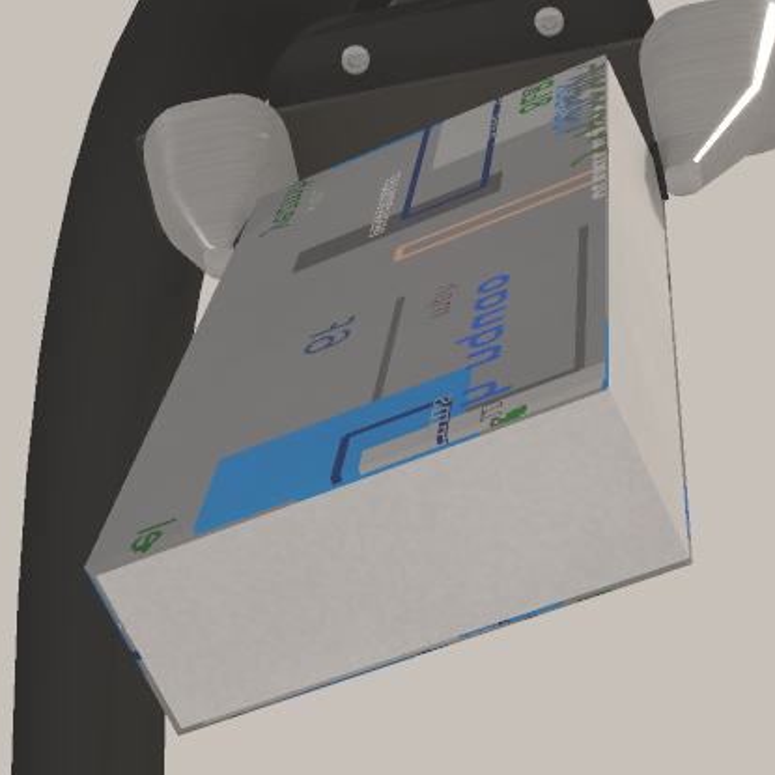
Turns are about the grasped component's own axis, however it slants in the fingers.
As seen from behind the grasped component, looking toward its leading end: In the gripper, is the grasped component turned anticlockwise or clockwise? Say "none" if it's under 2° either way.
clockwise

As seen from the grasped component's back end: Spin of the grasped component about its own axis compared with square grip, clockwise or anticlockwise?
clockwise

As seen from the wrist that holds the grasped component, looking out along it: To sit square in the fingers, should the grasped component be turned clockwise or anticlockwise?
anticlockwise
